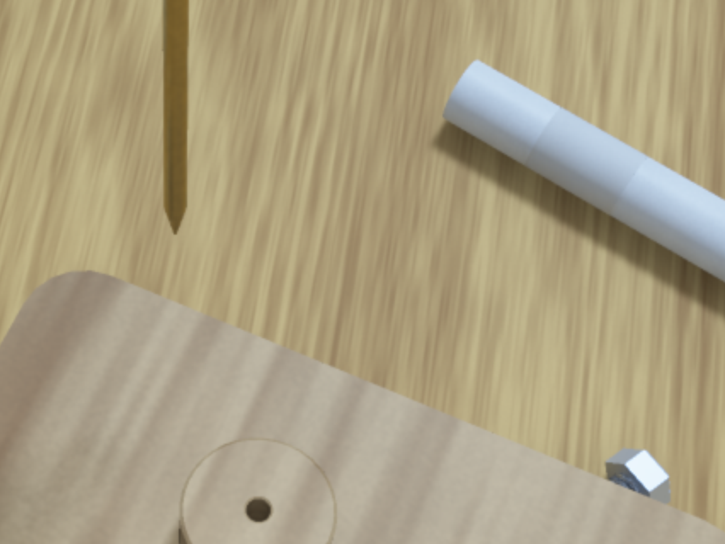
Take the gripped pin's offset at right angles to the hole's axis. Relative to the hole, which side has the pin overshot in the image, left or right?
Left
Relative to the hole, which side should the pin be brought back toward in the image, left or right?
Right
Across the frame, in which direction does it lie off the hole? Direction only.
left
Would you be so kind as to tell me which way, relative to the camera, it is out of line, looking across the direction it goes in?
Away from the camera
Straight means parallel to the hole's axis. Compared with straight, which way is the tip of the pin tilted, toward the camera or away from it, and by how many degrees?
Toward the camera, 19.4°
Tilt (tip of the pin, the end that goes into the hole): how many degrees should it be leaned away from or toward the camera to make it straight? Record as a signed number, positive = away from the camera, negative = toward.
19.4°
